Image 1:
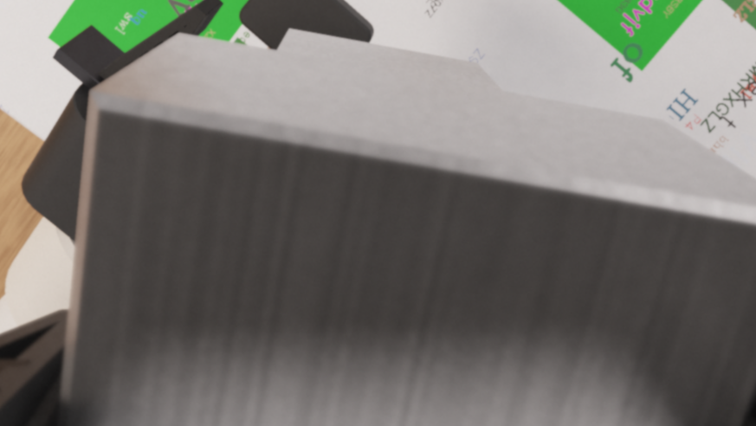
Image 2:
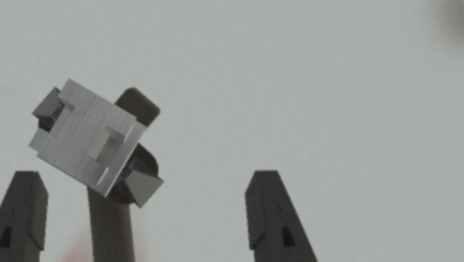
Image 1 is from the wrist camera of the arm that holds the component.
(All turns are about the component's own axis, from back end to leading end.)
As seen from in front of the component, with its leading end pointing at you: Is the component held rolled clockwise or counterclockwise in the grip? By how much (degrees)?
counterclockwise, 10.6°

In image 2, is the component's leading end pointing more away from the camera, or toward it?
toward

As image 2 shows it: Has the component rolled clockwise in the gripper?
no
